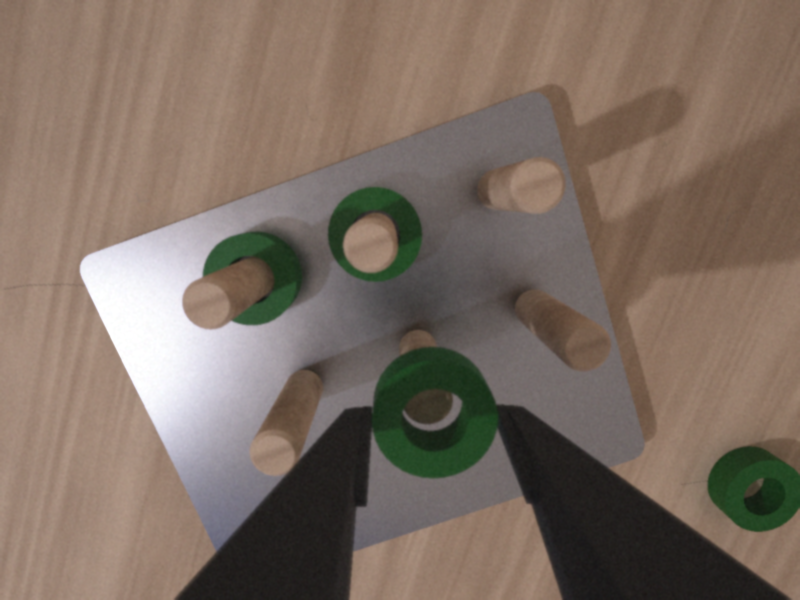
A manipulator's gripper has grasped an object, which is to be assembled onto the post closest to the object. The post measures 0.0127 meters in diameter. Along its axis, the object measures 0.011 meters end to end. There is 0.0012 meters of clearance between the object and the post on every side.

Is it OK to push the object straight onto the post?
Yes. It's lined up and straight, so guide it straight on.

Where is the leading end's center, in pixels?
[431, 401]

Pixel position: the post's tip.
[427, 402]

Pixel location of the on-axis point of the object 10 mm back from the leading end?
[434, 419]

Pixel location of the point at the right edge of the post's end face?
[448, 398]

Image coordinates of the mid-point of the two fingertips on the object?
[433, 412]

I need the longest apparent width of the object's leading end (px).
116

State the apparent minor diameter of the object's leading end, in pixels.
108

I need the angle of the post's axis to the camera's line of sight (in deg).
23

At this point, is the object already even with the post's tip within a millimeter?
yes

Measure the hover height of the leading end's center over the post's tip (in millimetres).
0

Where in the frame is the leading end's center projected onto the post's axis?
[427, 402]

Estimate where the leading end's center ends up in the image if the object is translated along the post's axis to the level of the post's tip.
[431, 401]
